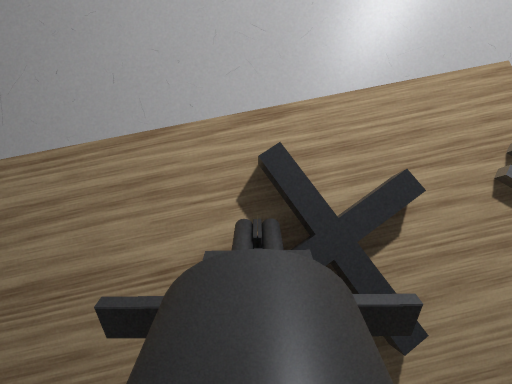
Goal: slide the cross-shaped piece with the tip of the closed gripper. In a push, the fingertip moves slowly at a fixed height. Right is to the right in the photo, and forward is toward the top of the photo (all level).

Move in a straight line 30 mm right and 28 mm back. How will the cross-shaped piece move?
It slides, and turns counterclockwise by about 30° (seen from above).

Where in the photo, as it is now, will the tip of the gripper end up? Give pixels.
(306, 277)
